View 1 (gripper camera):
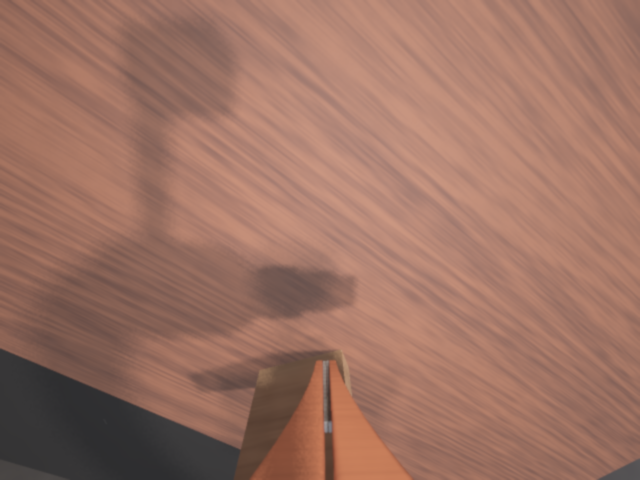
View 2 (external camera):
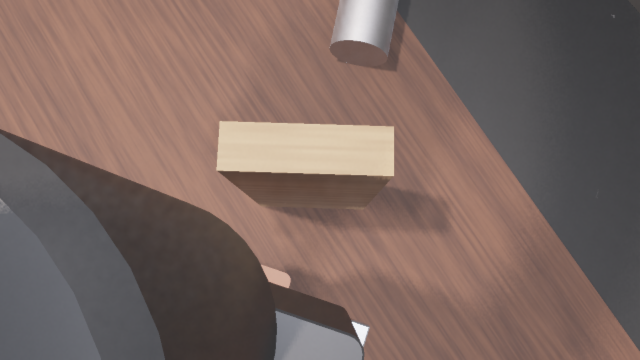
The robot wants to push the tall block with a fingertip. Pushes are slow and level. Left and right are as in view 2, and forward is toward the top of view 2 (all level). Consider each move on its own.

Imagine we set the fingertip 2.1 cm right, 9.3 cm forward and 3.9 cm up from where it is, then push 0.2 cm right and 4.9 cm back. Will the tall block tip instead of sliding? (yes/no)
yes

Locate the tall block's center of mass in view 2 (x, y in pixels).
(310, 176)

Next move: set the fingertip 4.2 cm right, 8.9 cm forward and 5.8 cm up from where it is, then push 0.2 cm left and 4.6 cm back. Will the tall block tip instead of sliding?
Yes

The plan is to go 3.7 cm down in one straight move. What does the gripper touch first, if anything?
Nothing

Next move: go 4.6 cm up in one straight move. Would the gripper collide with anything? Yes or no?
No

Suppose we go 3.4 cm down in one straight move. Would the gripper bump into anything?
No
